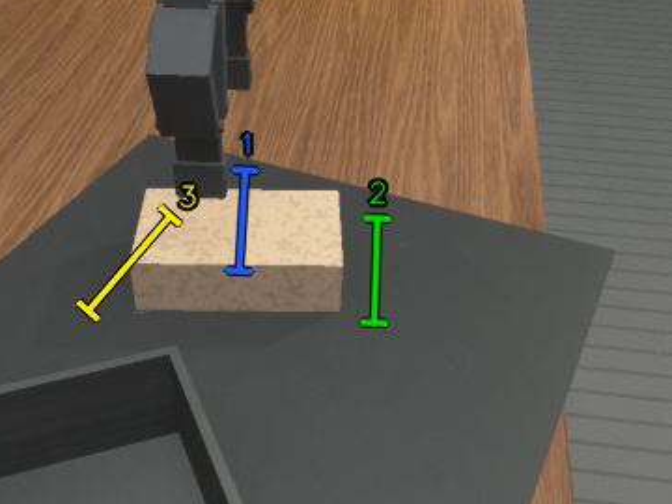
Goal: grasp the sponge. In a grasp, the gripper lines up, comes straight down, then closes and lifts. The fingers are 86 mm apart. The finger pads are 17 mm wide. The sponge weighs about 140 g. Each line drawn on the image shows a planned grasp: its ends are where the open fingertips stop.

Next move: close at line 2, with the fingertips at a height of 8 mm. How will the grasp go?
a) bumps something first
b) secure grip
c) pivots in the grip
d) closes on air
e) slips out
d
